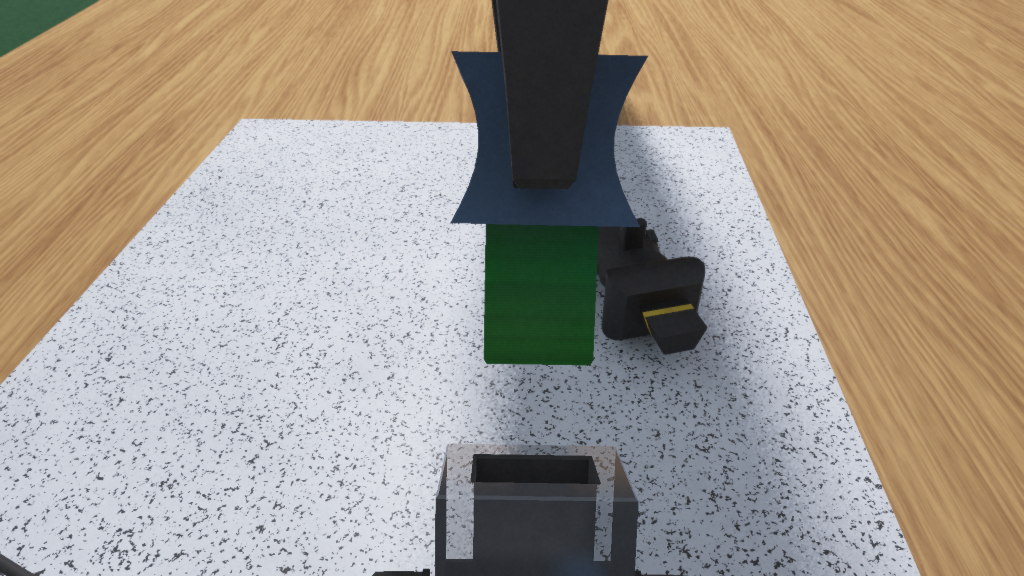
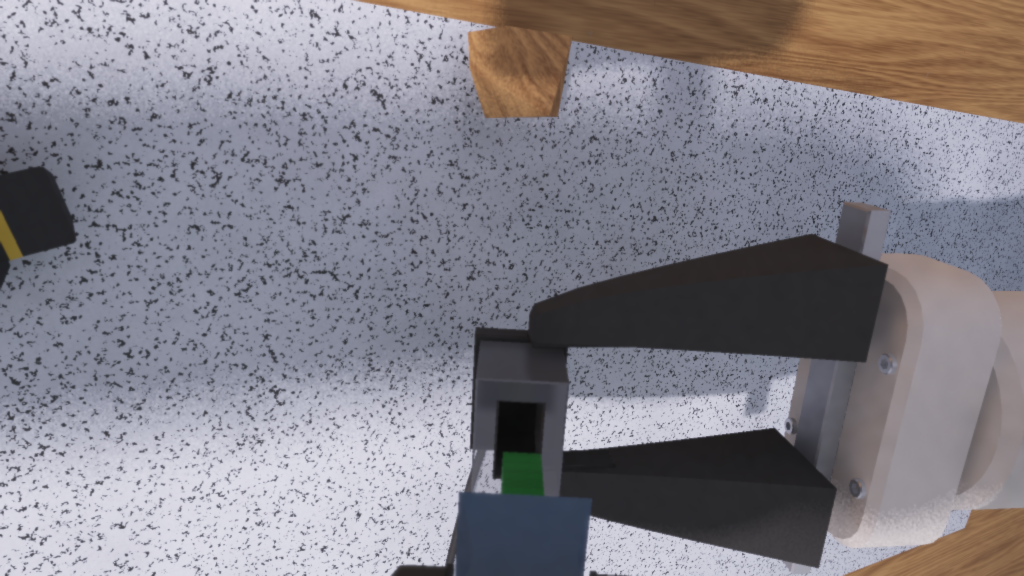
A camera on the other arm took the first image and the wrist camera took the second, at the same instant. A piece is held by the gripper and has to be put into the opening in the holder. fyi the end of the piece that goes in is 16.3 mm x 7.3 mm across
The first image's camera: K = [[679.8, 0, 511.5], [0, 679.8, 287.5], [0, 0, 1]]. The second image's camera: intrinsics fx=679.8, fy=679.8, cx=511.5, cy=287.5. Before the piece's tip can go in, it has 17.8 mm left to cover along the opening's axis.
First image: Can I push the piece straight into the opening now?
Yes. It's lined up and straight, so slide it straight in.

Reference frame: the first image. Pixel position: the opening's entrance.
(534, 468)

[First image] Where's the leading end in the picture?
(537, 358)

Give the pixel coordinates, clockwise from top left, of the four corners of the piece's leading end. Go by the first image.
(487, 352), (584, 353), (590, 365), (486, 363)

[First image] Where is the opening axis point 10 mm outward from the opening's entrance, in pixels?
(535, 407)

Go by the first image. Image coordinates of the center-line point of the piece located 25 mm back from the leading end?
(541, 194)

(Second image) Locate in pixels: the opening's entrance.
(518, 441)

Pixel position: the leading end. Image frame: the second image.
(519, 487)

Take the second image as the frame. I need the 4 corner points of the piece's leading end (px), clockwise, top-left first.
(504, 452), (540, 453), (534, 522), (499, 520)

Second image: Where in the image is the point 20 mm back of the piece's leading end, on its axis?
(520, 556)

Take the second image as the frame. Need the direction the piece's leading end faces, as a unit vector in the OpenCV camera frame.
[0.00, -0.30, 0.96]

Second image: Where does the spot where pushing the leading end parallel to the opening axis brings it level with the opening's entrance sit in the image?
(518, 441)

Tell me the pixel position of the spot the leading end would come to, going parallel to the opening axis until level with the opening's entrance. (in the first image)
(534, 468)

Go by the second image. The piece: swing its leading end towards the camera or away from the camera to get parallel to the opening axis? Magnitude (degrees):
0 degrees

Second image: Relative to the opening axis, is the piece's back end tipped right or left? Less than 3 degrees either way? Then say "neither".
neither
